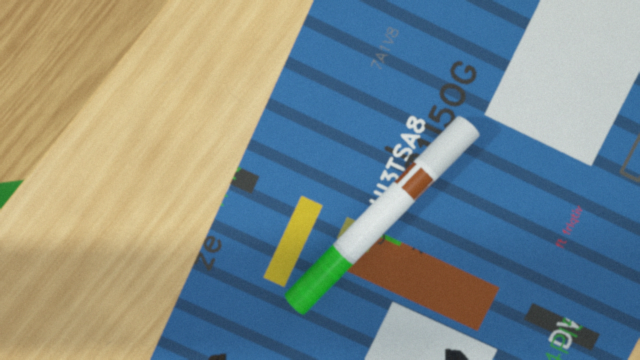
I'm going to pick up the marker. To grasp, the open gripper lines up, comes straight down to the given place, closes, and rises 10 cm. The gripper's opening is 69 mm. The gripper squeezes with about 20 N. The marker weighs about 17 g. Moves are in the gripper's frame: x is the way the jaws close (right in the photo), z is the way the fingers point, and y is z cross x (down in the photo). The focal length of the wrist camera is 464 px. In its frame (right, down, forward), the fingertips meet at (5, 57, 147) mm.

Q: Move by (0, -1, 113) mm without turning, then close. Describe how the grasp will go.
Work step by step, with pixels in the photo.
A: Open fingertips: (264, 265) and (387, 263)
Their height above the table: 12 mm
Way in: clear.
The fingers overlap it by 4 mm from their tips.
They meet a corner or a slope.
That's too steep for friction to hold.
Answer: It slips out of the fingers as they lift.
